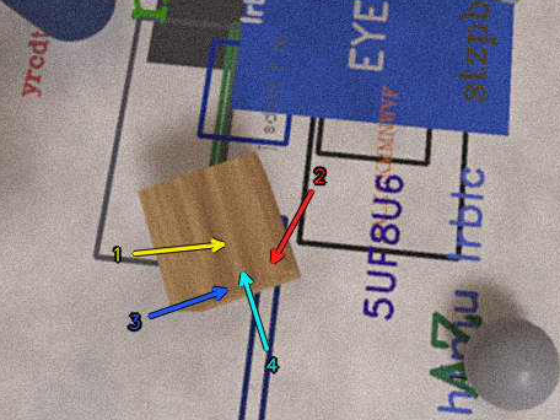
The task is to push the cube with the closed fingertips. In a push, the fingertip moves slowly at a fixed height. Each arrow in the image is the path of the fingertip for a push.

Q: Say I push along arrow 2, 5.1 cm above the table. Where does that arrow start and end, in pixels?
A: From [311, 191] to [273, 261]

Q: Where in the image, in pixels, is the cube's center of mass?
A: [226, 237]

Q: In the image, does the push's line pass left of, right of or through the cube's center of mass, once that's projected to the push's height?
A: Right of it

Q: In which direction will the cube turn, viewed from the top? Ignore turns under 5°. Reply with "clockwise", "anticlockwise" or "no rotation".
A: clockwise
